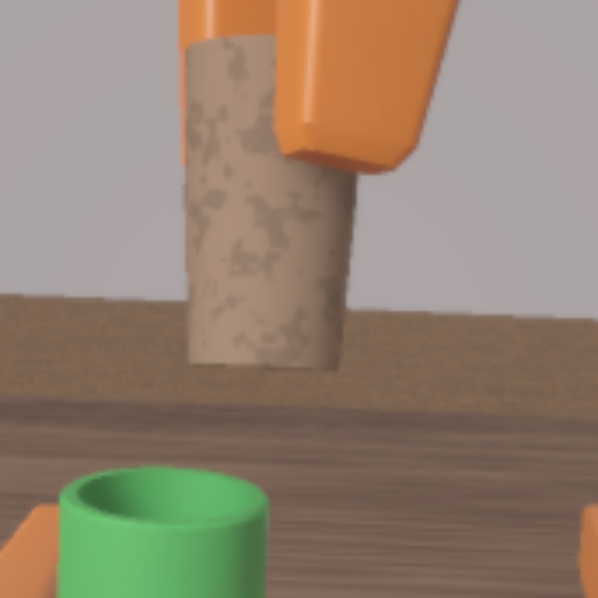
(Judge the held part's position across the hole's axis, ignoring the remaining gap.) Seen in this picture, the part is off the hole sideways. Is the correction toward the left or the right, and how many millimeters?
Toward the left, 8.2 mm
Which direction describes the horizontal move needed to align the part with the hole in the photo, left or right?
Left
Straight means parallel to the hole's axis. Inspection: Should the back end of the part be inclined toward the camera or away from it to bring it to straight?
The back end should be inclined 12.6° toward the camera.
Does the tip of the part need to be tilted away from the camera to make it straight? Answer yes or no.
yes
